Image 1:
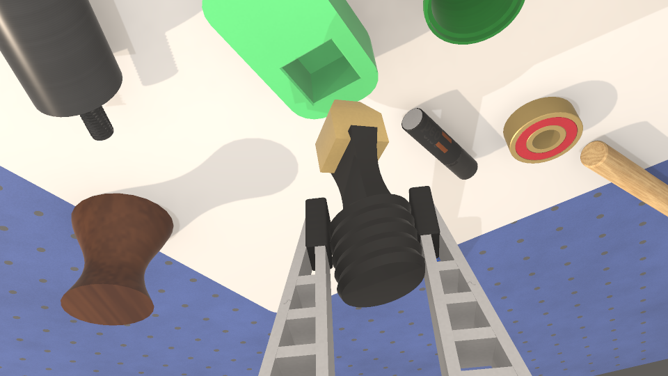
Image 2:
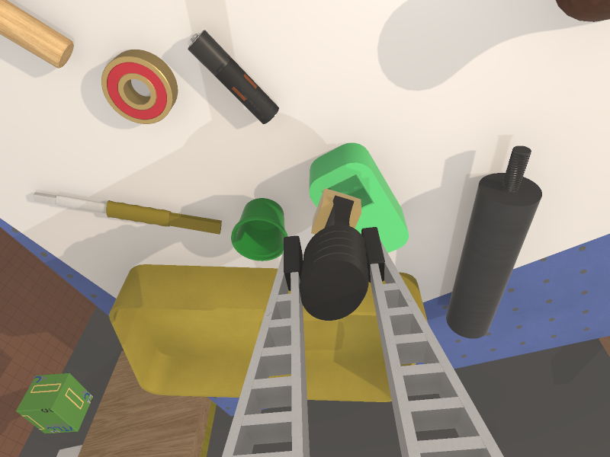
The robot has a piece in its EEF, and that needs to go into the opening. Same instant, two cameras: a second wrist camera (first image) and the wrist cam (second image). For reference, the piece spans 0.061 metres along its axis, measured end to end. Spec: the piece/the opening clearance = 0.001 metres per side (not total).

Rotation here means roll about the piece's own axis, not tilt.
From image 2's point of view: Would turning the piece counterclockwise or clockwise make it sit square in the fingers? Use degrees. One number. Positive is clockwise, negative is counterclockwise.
-23.6
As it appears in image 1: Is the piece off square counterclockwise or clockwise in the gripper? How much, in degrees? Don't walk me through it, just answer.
Clockwise, 23.6 degrees
